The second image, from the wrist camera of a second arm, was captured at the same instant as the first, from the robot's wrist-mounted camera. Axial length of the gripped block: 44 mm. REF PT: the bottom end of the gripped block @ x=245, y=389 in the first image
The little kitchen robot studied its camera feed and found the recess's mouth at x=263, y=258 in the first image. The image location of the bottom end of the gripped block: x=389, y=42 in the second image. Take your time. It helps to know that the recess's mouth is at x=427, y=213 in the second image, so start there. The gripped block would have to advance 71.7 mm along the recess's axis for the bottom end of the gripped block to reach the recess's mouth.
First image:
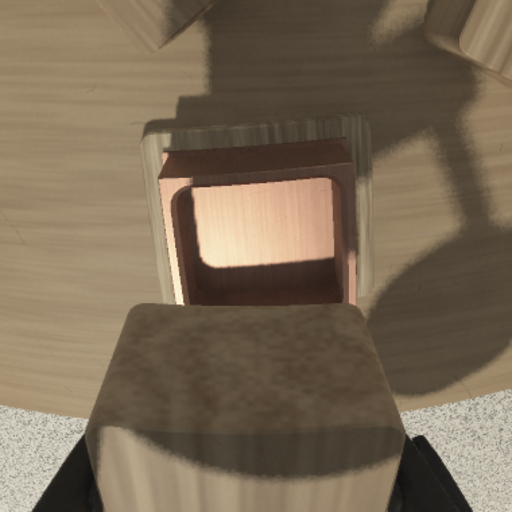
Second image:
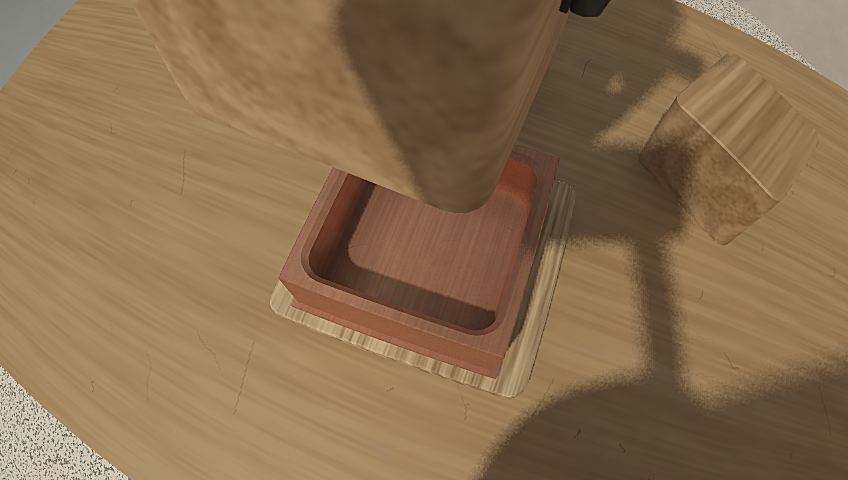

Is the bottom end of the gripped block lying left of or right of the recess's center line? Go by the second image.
left
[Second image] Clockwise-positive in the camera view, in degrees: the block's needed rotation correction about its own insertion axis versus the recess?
-5°
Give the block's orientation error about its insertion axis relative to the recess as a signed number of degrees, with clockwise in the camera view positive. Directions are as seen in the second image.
5°
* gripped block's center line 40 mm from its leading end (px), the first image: x=245, y=504
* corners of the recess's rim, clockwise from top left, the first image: x=173, y=190, x=340, y=177, x=344, y=313, x=192, y=325
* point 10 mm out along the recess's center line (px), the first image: x=263, y=270
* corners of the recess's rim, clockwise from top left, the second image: x=375, y=115, x=542, y=165, x=492, y=335, x=299, y=268
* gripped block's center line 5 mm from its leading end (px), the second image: x=387, y=22
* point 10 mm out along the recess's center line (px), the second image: x=427, y=197
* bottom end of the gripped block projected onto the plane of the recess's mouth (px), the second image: x=403, y=214
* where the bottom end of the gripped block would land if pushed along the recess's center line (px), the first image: x=245, y=266
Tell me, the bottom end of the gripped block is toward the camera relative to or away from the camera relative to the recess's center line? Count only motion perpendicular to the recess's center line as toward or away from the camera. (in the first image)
away
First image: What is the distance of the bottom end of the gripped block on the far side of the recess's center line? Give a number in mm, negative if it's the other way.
3.4
